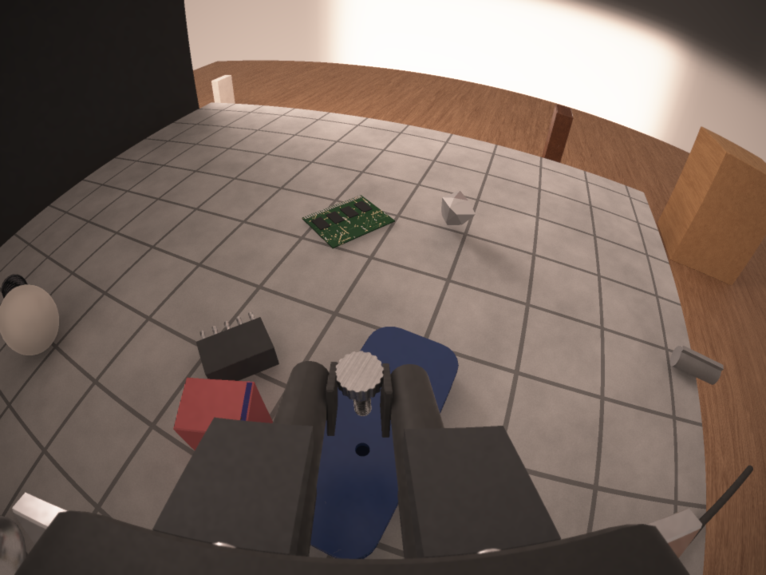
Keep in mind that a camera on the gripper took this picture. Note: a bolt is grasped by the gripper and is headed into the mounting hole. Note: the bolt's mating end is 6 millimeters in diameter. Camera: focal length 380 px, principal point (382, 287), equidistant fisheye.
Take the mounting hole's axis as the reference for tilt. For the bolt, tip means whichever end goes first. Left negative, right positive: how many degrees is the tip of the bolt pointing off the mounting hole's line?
2.3°
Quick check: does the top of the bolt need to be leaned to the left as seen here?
No.
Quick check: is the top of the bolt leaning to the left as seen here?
Yes.
